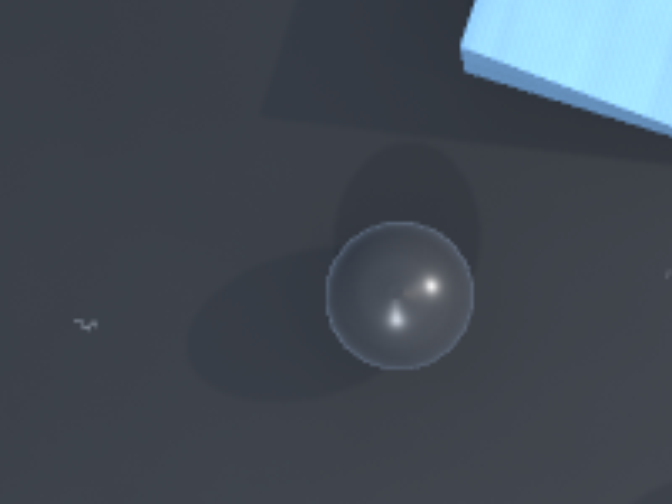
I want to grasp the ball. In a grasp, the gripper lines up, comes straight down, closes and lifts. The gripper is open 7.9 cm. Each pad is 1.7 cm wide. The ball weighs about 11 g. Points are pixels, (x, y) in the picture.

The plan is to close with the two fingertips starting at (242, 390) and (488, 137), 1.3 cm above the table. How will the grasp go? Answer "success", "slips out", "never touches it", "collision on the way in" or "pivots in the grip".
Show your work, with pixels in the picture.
Way in: clear.
The fingers overlap it by 2.0 cm from their tips.
Width at the pads: 3.2 cm
Once gripped, the pads press on it about 10° from head-on.
Weight: about 11 g
Center of mass: (399, 295), 1.0 cm horizontally from the middle of where it's gripped
The pads can hold that.
Answer: success
